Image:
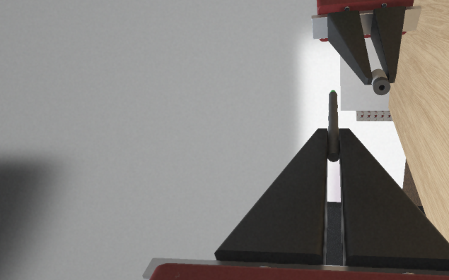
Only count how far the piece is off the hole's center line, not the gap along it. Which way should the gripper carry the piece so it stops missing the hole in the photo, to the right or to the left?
It should carry it to the right.

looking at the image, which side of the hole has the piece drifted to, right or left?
left

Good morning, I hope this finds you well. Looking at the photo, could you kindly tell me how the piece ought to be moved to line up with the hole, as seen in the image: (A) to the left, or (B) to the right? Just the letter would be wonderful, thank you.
B

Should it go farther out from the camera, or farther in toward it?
Farther out from the camera, 14 mm.
